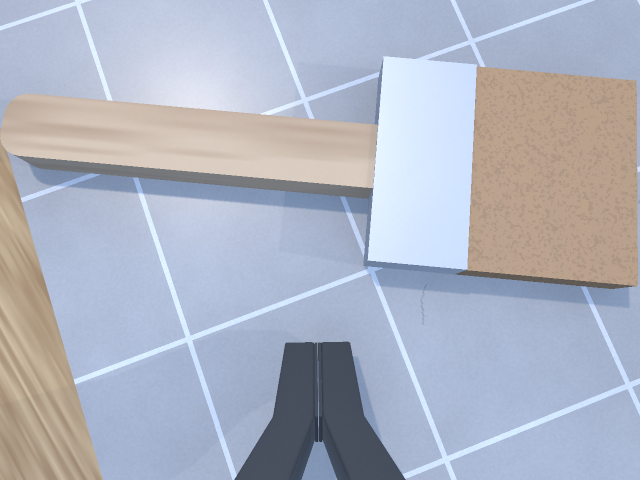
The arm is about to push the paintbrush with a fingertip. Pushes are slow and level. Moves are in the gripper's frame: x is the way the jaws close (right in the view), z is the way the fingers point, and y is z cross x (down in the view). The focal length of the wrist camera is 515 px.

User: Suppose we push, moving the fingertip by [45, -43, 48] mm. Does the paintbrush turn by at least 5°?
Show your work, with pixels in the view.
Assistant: The push goes from [317, 355] to [470, 125].
In the view, it goes mostly up.
The center of mass is at [390, 164].
The push's line passes right of the center of mass.
Pushing up, right of the center of mass, turns it counterclockwise.
Answer: Yes.
